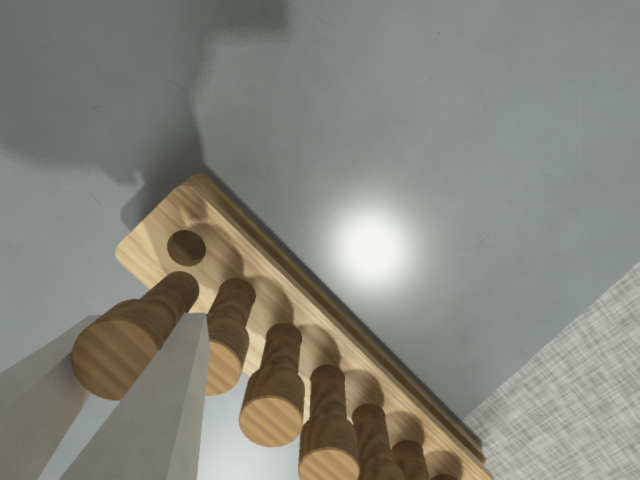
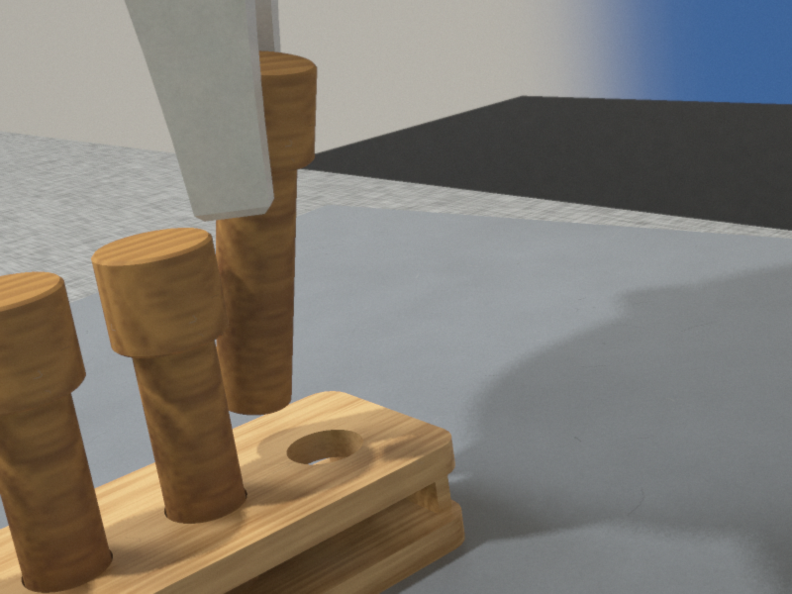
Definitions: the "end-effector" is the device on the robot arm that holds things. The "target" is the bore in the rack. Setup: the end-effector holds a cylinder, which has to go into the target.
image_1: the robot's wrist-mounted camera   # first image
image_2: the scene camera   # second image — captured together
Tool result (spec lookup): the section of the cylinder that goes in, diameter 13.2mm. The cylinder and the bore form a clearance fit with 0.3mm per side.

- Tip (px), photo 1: [179, 290]
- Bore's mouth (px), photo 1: [186, 248]
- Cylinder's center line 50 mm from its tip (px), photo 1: [130, 344]
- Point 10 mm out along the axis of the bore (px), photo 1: [177, 259]
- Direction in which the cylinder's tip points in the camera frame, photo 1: [-0.08, -0.14, 0.99]
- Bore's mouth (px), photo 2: [324, 446]
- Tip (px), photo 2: [254, 396]
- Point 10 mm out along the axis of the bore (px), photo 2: [316, 395]
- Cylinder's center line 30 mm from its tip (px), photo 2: [255, 237]
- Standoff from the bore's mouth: 11 mm
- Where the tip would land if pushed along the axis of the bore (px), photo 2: [264, 452]
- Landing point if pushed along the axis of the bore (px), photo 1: [188, 276]
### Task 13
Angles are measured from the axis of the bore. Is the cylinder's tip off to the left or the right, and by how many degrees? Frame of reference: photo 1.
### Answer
The left, 5°
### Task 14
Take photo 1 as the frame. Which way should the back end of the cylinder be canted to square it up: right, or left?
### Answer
It should be canted left.
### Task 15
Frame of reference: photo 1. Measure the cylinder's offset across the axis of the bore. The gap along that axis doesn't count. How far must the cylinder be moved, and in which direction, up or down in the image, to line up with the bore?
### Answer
11 mm up
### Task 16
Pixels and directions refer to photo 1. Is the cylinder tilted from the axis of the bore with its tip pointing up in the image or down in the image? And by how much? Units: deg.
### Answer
Down, 11 degrees
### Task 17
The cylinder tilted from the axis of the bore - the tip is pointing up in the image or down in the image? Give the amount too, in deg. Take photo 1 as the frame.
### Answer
Down, 11 degrees
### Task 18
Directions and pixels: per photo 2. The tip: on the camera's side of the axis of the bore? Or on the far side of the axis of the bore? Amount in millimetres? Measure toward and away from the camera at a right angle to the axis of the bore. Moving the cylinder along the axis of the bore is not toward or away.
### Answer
Far side, 2 mm
